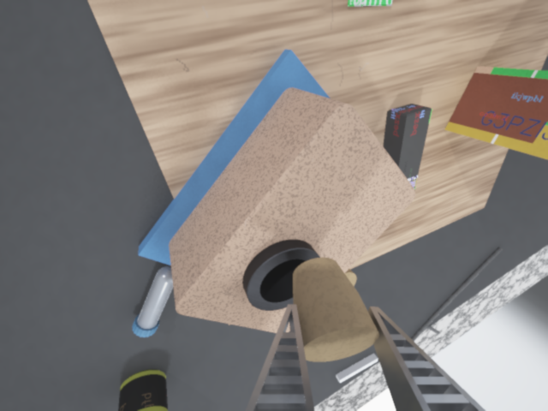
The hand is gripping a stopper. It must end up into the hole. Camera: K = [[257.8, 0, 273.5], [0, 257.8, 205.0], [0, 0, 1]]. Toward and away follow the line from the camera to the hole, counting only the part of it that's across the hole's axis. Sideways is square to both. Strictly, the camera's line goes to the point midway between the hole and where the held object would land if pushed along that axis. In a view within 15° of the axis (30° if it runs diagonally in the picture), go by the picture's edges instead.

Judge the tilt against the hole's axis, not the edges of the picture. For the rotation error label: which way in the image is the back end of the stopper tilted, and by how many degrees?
Left, 15.9°
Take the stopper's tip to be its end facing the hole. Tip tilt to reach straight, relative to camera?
2.2° away from the camera.
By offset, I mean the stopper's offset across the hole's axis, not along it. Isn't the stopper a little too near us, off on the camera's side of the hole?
Yes
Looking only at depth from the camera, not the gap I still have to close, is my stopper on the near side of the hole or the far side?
It's on the near side.
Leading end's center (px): (315, 272)
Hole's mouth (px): (286, 281)
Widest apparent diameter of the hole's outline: 58 px
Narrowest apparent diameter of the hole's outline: 35 px
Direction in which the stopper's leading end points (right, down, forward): [-0.16, -0.65, 0.75]
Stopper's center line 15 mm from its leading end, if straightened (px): (336, 300)
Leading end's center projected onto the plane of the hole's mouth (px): (306, 260)
